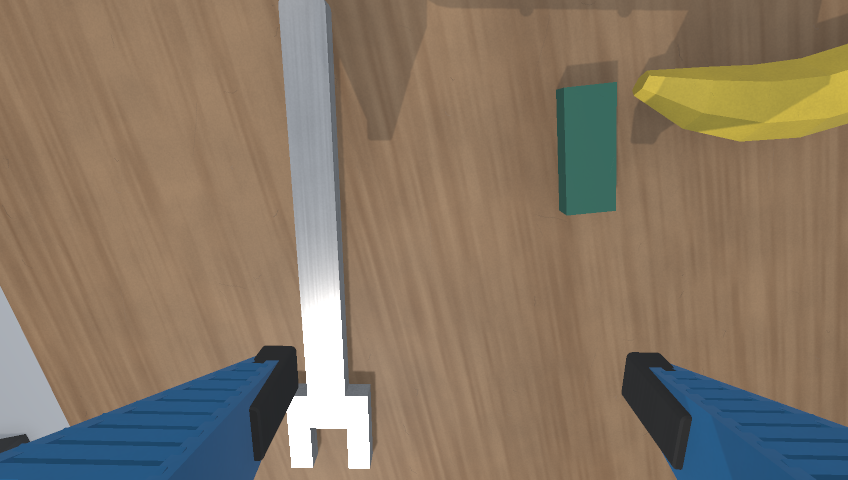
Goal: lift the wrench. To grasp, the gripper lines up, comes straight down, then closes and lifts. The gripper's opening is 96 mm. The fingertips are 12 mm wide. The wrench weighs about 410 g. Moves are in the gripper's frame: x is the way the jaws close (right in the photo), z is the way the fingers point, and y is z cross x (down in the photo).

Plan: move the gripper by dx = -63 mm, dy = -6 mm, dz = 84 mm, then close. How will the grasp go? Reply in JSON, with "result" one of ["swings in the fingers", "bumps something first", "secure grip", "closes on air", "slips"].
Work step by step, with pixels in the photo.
Open fingertips: (215, 260) and (416, 263)
Their height above the table: 3 mm
Way in: clear.
The fingers overlap it by 8 mm from their tips.
Width at the pads: 18 mm
Once gripped, the pads press on it head-on.
Weight: about 410 g
Center of mass: (322, 281), 9 mm horizontally from the middle of where it's gripped
The pads can hold that.
Answer: {"result": "secure grip"}

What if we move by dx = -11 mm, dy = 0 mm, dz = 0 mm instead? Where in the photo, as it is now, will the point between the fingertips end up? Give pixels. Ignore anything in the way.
(422, 370)

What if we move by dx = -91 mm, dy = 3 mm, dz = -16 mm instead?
(116, 406)
